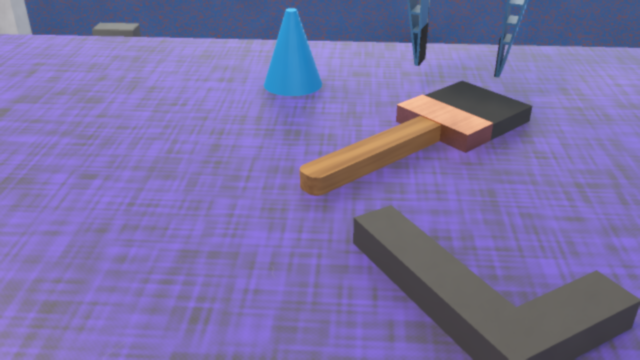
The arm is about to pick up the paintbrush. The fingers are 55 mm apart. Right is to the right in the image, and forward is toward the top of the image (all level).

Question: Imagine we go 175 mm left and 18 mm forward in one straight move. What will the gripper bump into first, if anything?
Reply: The cone
